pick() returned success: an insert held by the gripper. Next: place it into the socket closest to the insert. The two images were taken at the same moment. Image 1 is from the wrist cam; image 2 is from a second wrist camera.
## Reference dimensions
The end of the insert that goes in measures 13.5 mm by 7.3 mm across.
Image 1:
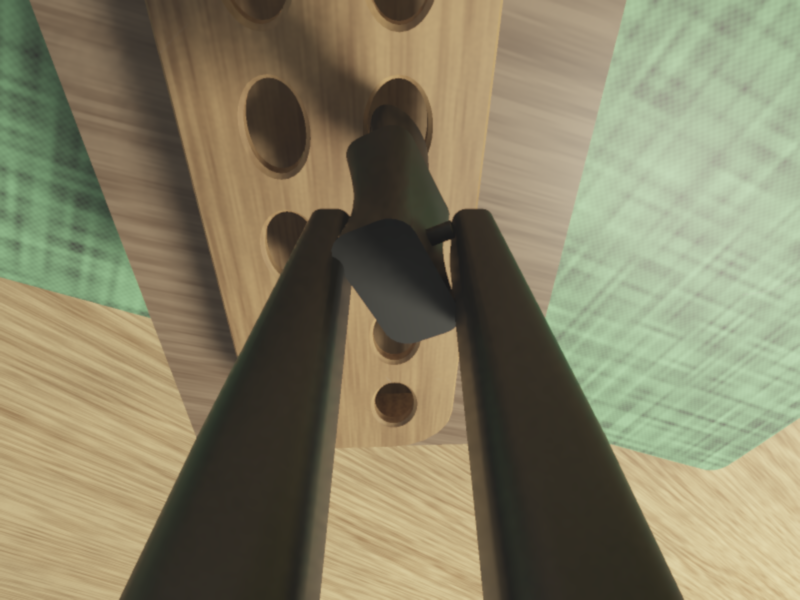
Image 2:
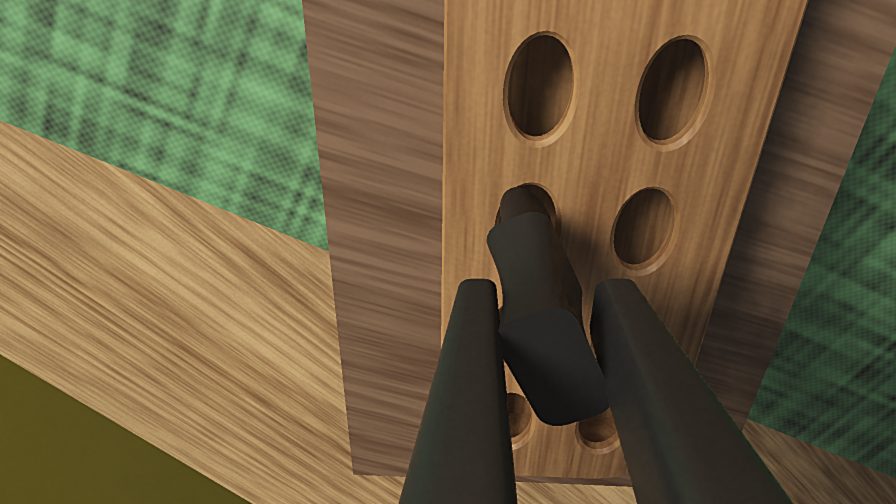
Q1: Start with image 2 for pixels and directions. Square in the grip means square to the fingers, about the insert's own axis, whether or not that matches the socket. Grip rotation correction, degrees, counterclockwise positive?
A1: -25°

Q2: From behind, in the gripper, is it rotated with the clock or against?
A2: against

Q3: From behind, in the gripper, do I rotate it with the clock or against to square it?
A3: with

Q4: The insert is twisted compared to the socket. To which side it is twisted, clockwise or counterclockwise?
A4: Counterclockwise

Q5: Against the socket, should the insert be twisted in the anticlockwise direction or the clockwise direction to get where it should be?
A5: clockwise

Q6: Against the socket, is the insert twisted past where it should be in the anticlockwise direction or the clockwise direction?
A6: anticlockwise

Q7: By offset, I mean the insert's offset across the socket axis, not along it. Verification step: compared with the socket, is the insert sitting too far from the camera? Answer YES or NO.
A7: NO

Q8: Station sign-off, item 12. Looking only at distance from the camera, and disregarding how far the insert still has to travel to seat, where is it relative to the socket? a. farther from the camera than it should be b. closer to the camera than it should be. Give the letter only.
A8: b

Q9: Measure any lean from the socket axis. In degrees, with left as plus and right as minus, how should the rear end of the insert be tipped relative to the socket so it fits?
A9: +2°

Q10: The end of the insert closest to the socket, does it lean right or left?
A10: It leans left.

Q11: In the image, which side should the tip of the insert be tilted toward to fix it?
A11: Right
